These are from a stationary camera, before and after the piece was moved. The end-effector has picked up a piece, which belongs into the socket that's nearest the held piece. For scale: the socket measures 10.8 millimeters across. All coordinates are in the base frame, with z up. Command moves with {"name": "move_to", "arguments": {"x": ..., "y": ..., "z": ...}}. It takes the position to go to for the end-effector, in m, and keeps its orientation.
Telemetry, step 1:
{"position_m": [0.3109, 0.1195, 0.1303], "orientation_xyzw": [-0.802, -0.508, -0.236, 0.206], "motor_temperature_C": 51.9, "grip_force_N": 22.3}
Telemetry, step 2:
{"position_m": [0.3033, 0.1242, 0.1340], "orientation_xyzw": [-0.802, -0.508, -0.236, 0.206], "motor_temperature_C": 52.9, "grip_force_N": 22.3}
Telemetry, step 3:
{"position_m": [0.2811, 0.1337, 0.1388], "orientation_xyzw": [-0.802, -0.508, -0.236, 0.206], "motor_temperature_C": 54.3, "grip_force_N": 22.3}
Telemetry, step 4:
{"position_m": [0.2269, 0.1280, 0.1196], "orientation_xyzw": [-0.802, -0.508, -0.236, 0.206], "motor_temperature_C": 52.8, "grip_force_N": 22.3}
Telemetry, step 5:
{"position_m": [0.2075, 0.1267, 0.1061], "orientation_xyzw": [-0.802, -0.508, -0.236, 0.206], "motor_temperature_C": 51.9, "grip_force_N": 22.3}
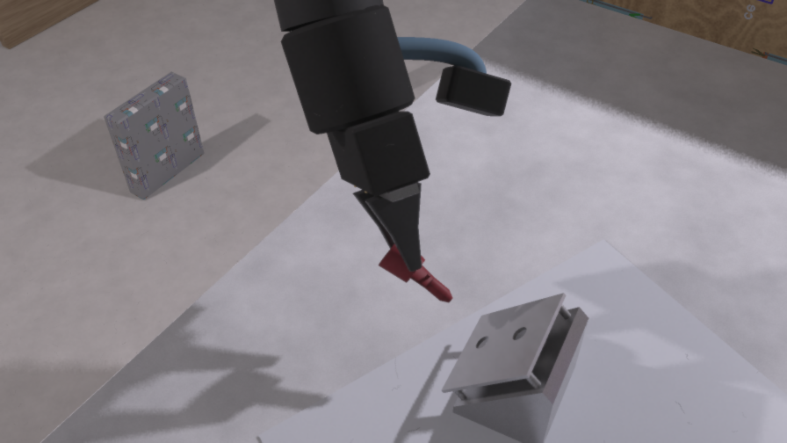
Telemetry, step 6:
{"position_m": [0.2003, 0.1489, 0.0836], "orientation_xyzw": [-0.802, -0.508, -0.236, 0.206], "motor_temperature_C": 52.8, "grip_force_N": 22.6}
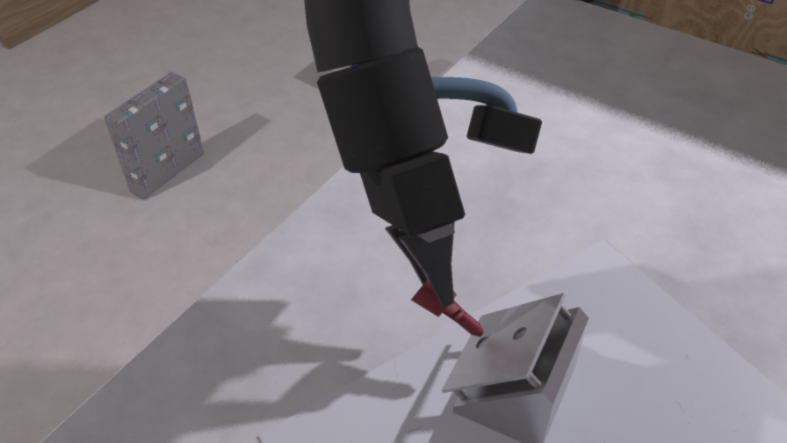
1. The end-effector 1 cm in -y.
{"name": "move_to", "arguments": {"x": 0.2003, "y": 0.1389, "z": 0.0836}}
